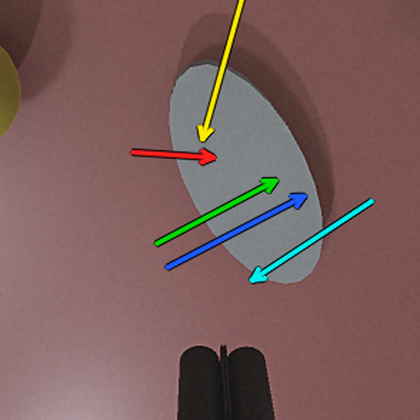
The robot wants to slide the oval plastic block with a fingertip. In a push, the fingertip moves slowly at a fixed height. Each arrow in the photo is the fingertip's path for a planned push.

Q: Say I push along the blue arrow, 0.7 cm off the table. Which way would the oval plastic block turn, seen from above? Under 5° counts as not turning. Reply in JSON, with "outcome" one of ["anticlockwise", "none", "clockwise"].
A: {"outcome": "anticlockwise"}
